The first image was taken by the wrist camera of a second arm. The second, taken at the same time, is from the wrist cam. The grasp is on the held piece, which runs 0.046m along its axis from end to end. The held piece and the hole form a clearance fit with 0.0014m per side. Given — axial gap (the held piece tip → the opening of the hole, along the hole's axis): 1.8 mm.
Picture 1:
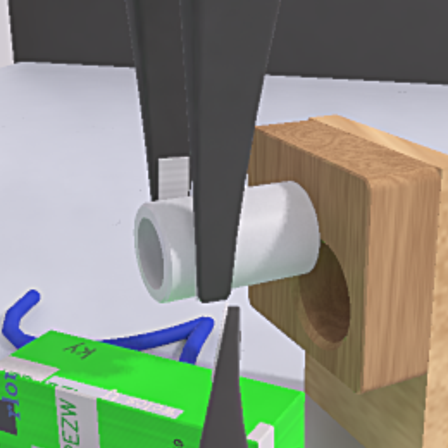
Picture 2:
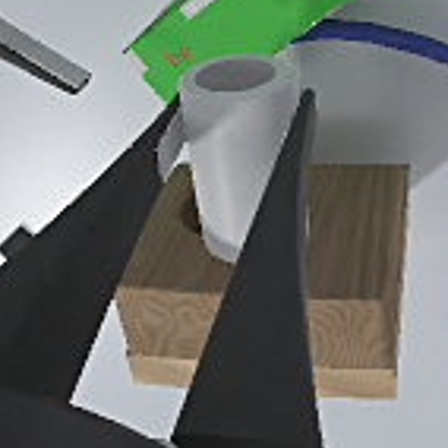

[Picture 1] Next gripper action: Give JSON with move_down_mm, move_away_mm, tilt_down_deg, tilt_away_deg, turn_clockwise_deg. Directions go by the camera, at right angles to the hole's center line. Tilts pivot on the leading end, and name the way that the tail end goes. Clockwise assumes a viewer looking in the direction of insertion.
{"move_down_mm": 20.6, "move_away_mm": -2.8, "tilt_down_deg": 0, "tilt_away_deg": 0, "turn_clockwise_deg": 0}
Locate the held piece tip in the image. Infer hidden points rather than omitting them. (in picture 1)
(295, 227)
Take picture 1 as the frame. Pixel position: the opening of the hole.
(318, 293)
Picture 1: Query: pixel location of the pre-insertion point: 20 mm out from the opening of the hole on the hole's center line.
(259, 306)
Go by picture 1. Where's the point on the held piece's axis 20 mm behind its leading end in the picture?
(235, 238)
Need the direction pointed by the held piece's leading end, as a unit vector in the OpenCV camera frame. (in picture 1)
[0.86, -0.15, 0.48]
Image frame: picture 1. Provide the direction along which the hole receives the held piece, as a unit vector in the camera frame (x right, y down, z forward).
[0.86, -0.15, 0.48]
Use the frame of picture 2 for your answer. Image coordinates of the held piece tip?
(256, 233)
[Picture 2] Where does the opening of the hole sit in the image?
(231, 202)
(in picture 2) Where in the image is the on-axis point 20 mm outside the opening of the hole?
(222, 141)
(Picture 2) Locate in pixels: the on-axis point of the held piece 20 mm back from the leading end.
(247, 168)
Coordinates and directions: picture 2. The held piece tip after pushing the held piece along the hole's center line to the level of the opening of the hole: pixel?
(257, 238)
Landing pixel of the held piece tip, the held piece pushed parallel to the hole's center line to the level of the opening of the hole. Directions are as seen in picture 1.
(300, 226)
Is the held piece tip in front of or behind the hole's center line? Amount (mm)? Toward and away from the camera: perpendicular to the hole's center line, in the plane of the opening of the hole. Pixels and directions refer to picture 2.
20.1 mm in front
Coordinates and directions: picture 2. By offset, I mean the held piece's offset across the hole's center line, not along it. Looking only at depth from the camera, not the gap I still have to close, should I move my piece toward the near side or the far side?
Toward the far side.
